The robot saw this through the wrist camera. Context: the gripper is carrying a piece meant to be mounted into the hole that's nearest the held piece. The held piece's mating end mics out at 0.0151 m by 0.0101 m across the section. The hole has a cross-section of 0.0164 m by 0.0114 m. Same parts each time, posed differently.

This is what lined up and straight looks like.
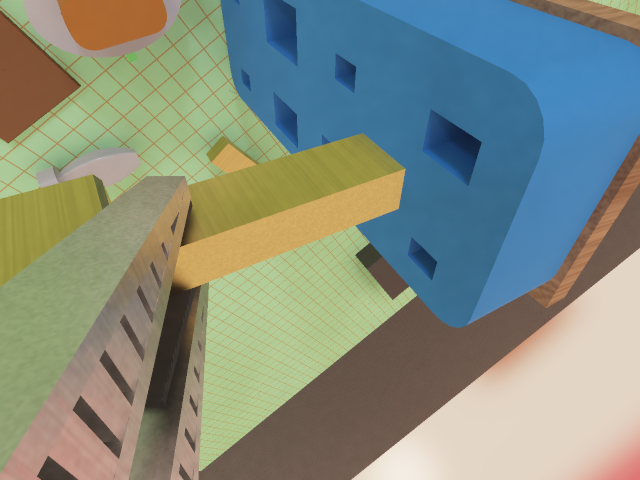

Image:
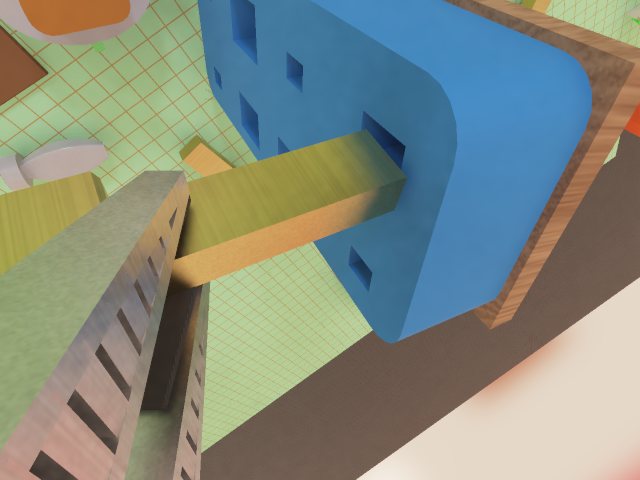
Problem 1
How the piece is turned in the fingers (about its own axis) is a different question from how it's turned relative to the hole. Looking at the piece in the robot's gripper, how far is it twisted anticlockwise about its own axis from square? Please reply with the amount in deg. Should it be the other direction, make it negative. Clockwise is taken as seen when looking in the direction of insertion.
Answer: -11
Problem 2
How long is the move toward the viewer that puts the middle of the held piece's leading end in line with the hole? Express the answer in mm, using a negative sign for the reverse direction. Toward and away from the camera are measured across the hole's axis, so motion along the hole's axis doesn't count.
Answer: -2
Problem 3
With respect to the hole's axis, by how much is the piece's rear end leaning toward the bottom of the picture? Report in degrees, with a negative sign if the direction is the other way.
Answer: 4
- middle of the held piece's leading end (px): (380, 169)
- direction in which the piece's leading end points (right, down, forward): [0.88, -0.33, 0.35]
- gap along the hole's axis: 2 mm

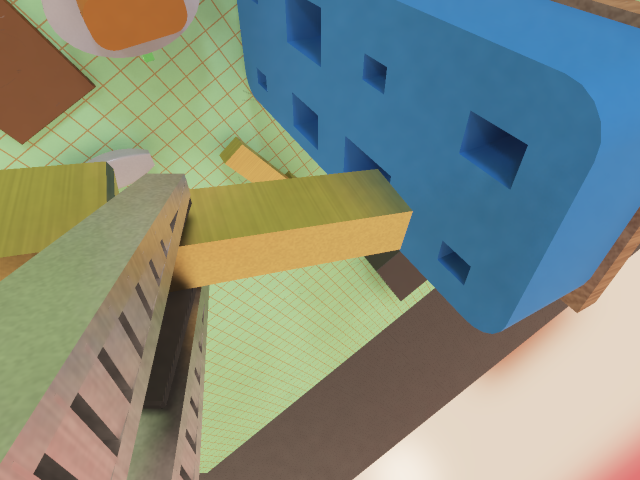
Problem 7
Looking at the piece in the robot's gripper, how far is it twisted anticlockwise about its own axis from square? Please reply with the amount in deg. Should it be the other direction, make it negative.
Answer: 1
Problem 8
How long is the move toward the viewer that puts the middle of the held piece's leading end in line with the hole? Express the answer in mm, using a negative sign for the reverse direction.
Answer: 5
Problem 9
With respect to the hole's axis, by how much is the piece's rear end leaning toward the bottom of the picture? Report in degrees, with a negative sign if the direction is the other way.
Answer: -11
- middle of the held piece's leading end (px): (388, 208)
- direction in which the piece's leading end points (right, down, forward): [0.93, -0.15, 0.34]
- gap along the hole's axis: 26 mm
